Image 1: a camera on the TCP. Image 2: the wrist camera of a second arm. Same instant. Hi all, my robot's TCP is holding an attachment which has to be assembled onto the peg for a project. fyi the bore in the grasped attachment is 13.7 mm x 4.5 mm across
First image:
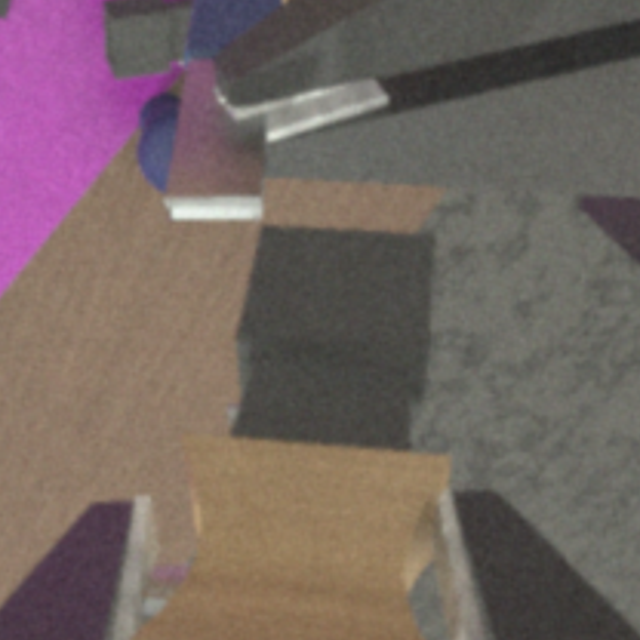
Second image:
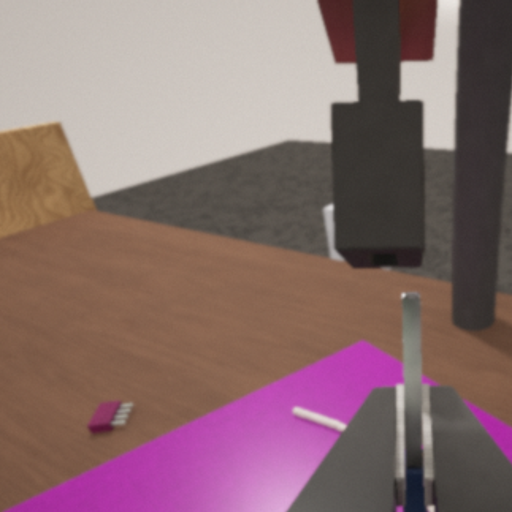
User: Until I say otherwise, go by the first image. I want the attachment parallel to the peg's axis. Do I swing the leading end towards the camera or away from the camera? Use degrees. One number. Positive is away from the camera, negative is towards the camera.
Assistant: 0

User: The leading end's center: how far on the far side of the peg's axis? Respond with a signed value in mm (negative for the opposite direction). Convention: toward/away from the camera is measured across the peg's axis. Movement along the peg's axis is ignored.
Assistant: 3

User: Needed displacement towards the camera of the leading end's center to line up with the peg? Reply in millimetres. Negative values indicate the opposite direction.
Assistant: 3

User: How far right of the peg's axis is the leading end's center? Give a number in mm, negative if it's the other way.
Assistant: 18

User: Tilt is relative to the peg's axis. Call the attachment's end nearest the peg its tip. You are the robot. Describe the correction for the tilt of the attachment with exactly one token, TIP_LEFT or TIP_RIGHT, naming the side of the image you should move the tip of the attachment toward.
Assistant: TIP_LEFT

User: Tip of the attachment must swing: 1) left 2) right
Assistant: 1

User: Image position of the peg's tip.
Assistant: x=213, y=212

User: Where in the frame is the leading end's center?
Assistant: x=346, y=268

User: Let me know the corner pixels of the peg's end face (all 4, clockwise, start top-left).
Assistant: x=164, y=202, x=259, y=202, x=260, y=222, x=167, y=222

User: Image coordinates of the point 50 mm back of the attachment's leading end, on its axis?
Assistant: x=300, y=595

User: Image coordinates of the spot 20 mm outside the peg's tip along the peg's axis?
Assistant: x=200, y=318

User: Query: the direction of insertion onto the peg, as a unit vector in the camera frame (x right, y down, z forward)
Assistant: [0.06, -0.80, 0.59]

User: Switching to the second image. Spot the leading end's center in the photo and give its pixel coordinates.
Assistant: x=383, y=260

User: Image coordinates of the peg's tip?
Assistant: x=411, y=293

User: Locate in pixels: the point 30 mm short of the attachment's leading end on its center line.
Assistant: x=380, y=67

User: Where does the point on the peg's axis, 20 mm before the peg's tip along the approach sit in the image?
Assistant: x=409, y=188

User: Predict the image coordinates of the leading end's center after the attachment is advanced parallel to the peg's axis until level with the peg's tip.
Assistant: x=384, y=296

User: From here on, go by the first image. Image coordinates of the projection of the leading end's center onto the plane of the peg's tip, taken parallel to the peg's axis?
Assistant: x=346, y=238
